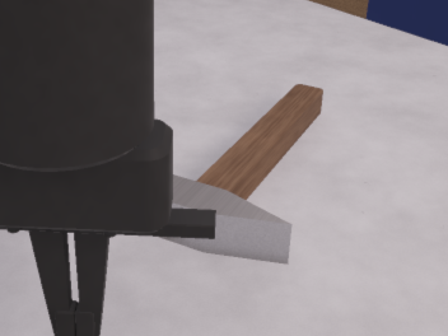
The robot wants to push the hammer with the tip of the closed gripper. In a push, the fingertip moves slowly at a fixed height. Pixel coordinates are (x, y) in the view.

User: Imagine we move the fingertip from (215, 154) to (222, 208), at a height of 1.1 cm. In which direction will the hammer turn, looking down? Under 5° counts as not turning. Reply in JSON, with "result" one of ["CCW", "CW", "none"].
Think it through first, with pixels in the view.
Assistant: In the view, it goes mostly down.
The center of mass is at (199, 203).
The push's line passes right of the center of mass.
Pushing down, right of the center of mass, turns it clockwise.
Answer: {"result": "CW"}
